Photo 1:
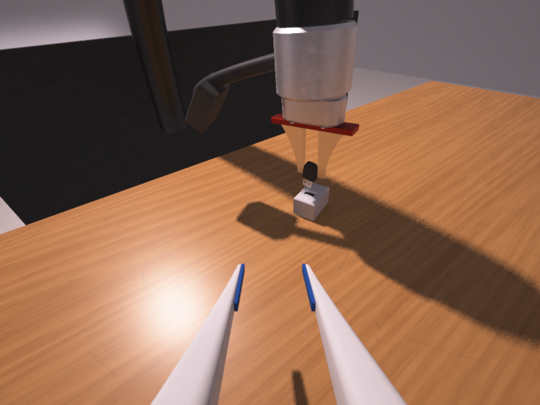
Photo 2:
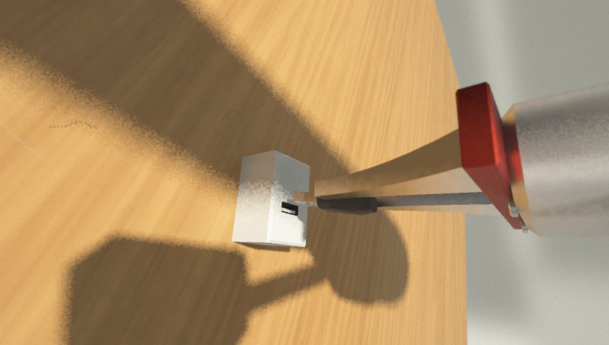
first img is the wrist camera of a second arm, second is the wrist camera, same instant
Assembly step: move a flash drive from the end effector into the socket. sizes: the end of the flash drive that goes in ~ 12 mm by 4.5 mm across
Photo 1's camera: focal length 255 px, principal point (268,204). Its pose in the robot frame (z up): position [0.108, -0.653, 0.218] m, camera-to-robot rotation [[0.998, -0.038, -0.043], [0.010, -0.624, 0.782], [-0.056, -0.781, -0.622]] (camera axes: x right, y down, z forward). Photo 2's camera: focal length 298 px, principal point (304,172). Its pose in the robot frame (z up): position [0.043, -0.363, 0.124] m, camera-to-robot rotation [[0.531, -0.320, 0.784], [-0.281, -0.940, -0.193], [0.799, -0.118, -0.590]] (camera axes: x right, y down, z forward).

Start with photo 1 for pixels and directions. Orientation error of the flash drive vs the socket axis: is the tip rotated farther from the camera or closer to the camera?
farther
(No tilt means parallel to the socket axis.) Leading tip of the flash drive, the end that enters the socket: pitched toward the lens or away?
Away
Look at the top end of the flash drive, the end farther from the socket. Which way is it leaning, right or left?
Right
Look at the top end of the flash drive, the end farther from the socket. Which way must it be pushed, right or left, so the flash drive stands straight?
Left
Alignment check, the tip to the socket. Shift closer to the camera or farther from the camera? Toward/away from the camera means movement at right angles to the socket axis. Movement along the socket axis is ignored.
closer
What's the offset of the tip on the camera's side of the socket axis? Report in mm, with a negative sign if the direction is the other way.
-4.9
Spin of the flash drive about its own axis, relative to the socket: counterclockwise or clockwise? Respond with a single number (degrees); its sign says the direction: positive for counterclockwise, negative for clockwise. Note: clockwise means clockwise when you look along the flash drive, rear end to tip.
-0.6
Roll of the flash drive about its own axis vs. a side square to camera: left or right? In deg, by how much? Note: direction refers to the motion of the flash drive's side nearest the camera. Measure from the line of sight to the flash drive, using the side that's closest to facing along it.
Hard to tell from this view: probably between 49.0 degrees left and 9.0 degrees left. A closer look or another angle would help.
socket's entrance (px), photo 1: (309,194)
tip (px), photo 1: (307,185)
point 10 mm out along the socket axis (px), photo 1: (309,187)
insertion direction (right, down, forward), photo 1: [0.06, 0.78, 0.62]
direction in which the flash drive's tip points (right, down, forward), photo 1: [-0.03, 0.66, 0.75]
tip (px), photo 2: (300,199)
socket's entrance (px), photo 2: (290,208)
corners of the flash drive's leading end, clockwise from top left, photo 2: (294,191), (306,196), (305,206), (292,201)
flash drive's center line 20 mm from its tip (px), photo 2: (342,201)
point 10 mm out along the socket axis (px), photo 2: (307,207)
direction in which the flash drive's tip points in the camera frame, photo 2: [-0.88, -0.02, 0.47]
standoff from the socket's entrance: 9.2 mm
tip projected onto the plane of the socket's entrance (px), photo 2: (284,200)
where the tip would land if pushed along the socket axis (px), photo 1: (307,191)
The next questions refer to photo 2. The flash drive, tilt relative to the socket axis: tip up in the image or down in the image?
up
